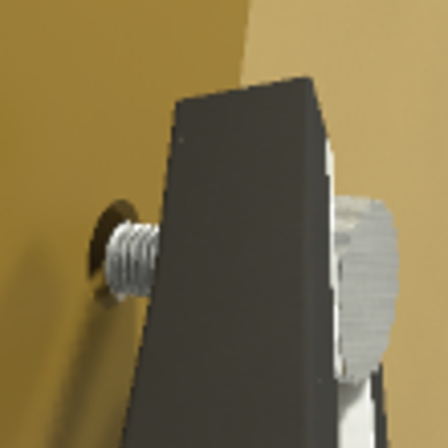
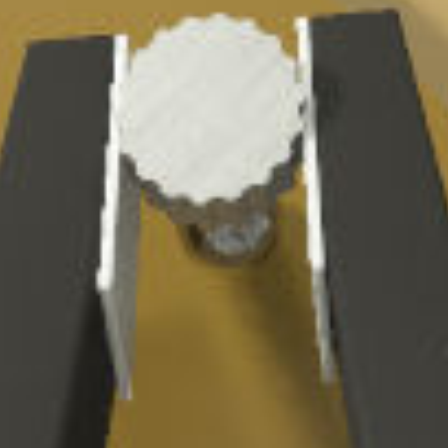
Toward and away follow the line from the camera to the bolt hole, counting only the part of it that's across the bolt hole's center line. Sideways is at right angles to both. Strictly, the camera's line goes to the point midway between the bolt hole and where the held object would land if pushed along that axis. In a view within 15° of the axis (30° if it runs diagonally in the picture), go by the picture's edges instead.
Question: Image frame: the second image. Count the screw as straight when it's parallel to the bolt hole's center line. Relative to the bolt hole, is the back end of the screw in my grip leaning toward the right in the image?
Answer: Yes

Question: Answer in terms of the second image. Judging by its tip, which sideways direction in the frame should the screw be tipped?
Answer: Right
